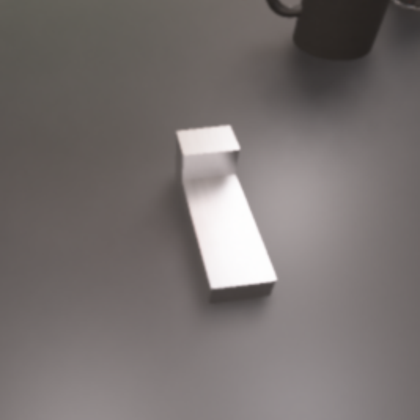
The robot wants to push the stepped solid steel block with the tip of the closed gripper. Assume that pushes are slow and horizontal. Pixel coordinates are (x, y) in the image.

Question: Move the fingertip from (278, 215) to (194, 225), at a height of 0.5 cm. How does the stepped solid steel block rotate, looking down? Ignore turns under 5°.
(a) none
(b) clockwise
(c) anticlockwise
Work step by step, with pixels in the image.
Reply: In the image, it goes mostly left.
The center of mass is at (215, 203). Projected to the push's height, it's at (214, 211).
The push's line passes below the center of mass.
Pushing left, below the center of mass, turns it clockwise.
Answer: b
